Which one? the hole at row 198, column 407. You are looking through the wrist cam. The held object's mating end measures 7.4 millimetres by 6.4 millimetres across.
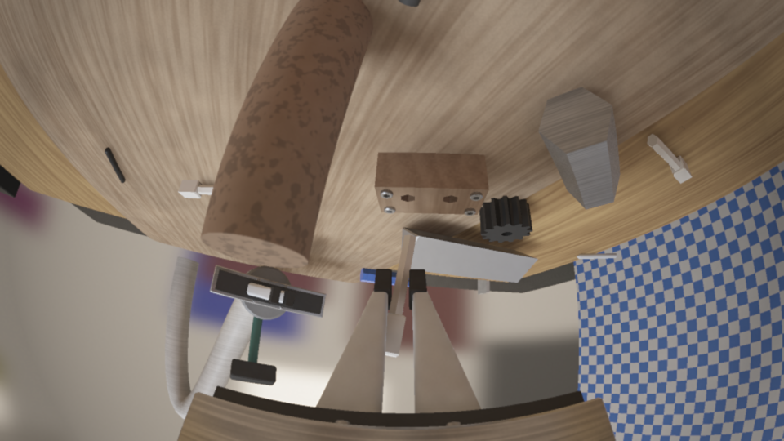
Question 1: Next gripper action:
Swing the held object's rear end 7 deg right and 8 deg away from the camera, pivoting on its tip. Twist it 3 deg counterclockwise, as seen from its rear end. Shift the held object 2 mm left and 15 mm towards the camera. Then slide it straight in.

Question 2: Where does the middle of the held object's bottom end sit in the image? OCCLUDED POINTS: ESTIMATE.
[410, 237]

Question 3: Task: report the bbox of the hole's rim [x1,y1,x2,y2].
[400, 194, 414, 201]

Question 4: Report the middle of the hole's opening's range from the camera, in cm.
14.6 cm

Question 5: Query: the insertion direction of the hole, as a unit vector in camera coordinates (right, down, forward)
[0.06, -0.92, 0.39]

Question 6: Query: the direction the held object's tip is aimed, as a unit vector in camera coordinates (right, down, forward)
[0.19, -0.84, 0.51]

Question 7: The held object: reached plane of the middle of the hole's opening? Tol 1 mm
no

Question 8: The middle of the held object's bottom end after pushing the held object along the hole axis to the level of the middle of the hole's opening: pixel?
[411, 210]

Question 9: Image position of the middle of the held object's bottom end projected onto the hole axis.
[406, 227]

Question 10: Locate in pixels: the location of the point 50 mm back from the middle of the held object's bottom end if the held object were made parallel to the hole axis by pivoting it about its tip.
[405, 331]
